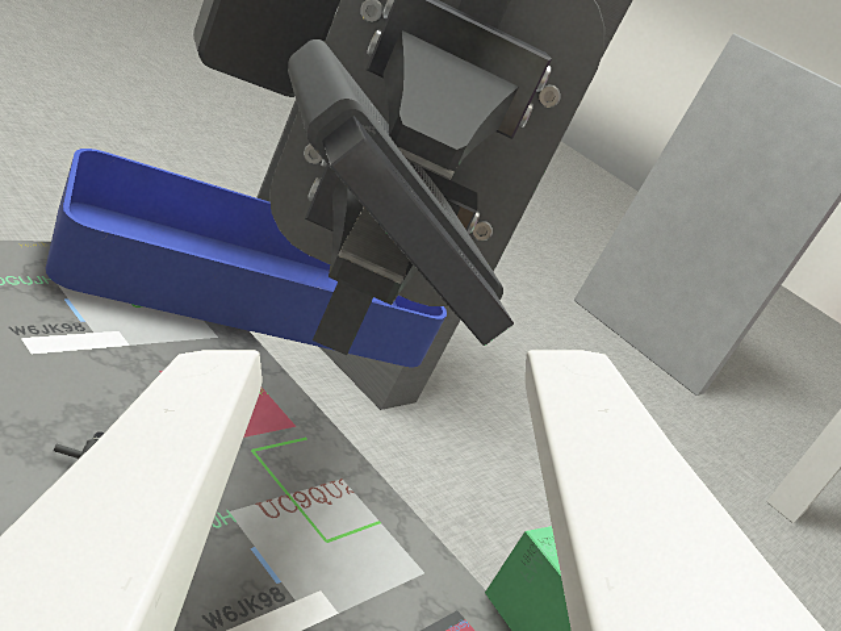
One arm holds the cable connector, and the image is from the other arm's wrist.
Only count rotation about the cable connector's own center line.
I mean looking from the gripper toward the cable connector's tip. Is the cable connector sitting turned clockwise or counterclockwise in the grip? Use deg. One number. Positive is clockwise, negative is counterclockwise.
-29
